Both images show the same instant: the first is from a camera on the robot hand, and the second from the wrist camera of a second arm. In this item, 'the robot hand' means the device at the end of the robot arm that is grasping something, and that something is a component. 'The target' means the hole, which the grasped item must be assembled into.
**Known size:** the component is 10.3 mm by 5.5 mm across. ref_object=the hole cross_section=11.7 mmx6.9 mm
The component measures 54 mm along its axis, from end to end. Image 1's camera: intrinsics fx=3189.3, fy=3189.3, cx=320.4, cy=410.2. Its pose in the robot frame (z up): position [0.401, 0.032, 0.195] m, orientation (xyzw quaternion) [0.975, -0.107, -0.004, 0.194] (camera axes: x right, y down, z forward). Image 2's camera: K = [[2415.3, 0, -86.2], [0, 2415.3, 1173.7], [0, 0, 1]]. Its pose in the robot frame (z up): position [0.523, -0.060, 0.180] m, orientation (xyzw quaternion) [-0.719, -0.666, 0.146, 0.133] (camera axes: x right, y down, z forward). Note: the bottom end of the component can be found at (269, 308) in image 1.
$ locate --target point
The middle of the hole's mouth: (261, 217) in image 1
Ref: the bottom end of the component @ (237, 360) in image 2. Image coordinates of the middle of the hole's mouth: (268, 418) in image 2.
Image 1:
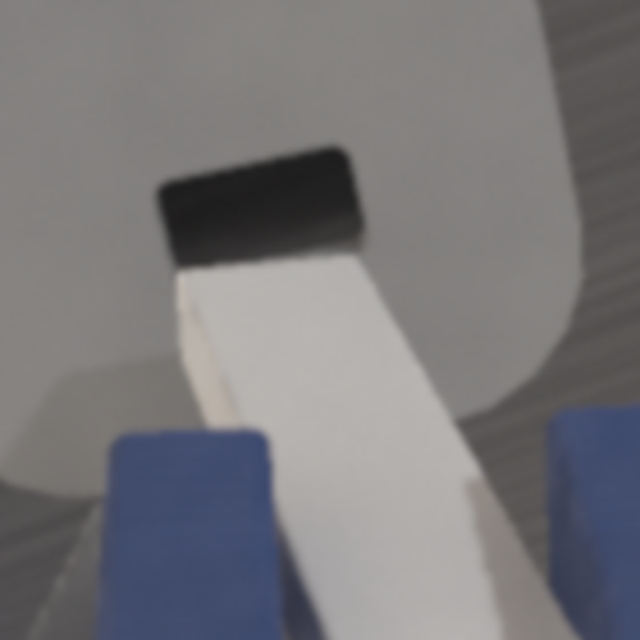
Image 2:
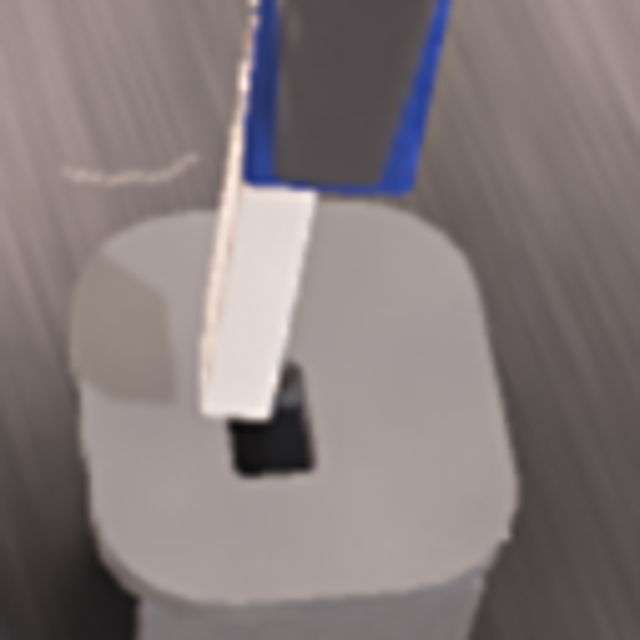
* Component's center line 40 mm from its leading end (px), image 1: (404, 590)
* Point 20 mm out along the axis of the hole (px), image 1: (267, 341)
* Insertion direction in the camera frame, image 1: [-0.03, -0.38, 0.92]
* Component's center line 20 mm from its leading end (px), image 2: (267, 198)
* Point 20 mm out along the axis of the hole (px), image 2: (295, 238)
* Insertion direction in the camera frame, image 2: [0.03, 0.39, 0.92]
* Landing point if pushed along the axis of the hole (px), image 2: (230, 418)
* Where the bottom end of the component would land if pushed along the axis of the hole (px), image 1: (267, 267)
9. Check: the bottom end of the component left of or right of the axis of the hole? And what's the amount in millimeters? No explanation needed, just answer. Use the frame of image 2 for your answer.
Left, 3.1 mm
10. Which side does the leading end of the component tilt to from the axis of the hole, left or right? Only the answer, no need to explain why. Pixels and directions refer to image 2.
Left
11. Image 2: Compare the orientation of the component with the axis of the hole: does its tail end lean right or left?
Right
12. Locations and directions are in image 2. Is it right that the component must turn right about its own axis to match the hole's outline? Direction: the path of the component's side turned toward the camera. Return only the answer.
Yes
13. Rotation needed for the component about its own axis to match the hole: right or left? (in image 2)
Right
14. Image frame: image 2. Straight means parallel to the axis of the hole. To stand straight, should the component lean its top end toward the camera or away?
away
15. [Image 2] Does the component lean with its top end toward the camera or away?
toward
